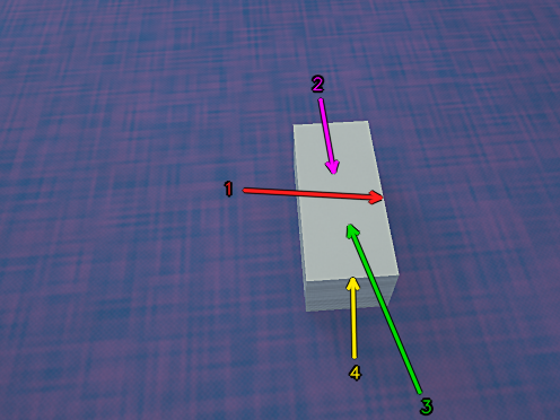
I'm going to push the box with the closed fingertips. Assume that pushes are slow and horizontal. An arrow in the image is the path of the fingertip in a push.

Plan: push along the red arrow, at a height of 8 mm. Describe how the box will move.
It slides, and turns clockwise by about 60° (seen from above).
